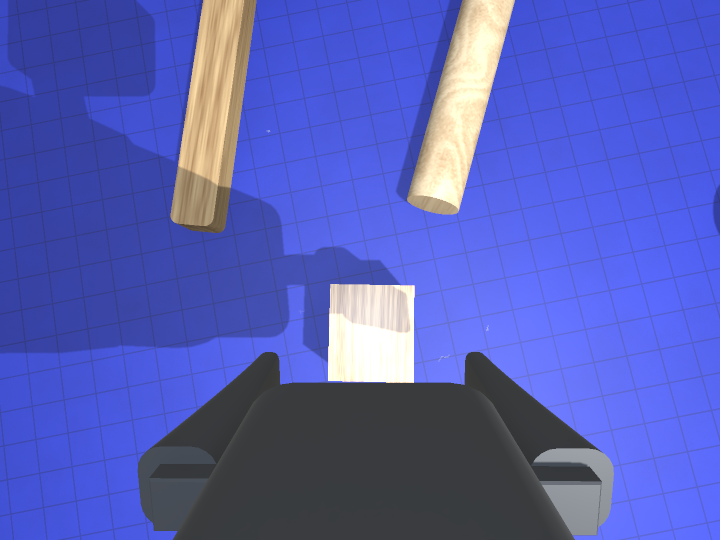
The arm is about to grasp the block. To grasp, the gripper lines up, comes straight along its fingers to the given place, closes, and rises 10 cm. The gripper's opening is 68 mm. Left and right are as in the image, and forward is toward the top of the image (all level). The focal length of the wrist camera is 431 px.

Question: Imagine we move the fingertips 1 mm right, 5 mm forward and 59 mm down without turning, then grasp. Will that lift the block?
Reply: No.

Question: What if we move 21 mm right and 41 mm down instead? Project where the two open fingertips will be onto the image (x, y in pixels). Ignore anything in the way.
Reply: (343, 361) and (491, 361)

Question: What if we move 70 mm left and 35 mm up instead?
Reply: (19, 389) and (248, 389)

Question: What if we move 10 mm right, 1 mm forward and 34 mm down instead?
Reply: (318, 361) and (471, 361)

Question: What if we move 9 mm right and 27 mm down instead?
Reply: (314, 365) and (472, 365)
